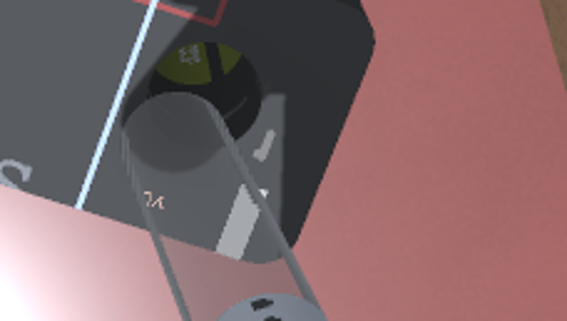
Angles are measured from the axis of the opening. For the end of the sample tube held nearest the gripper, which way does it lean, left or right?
right
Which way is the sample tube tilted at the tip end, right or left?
Left
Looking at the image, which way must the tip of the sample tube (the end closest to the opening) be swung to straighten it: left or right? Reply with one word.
right
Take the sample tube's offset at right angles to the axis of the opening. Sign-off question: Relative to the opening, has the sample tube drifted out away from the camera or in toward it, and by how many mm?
Out away from the camera, 3 mm
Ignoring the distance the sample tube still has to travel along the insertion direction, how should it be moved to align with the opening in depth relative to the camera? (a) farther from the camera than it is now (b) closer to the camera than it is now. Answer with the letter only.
b
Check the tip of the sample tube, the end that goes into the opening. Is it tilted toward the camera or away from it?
Toward the camera
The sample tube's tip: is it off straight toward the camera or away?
Toward, by 3°.
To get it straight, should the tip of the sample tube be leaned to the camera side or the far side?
Lean it 3° to the far side.
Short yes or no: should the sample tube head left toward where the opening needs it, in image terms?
No
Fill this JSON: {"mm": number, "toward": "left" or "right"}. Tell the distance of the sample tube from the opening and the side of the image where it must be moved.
{"mm": 4, "toward": "right"}
